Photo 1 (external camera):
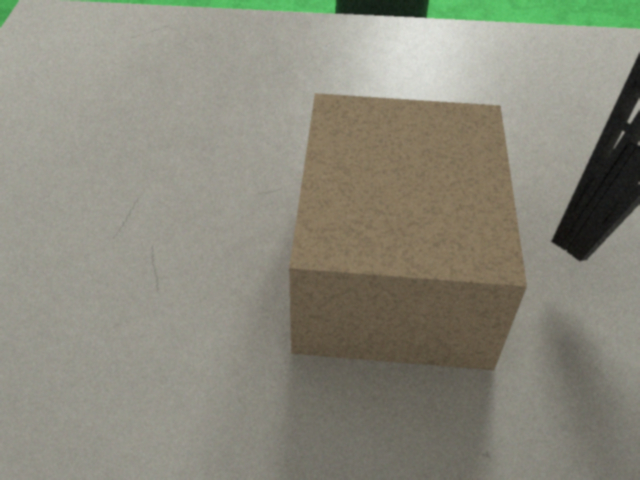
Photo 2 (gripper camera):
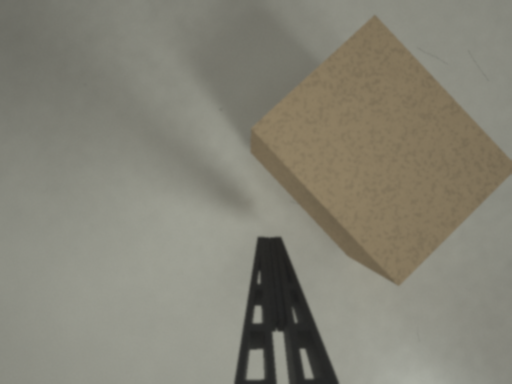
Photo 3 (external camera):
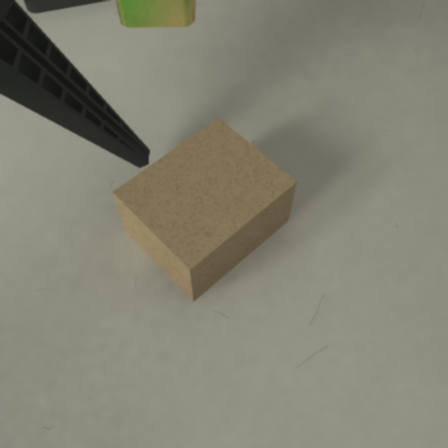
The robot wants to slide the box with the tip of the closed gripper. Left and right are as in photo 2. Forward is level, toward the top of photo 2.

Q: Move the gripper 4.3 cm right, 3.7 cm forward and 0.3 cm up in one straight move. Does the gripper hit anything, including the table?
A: Yes.

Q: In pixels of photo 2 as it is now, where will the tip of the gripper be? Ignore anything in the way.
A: (359, 165)

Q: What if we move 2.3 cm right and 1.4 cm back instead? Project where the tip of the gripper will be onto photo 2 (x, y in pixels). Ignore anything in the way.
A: (315, 270)

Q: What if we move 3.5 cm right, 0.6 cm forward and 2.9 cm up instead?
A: (371, 239)
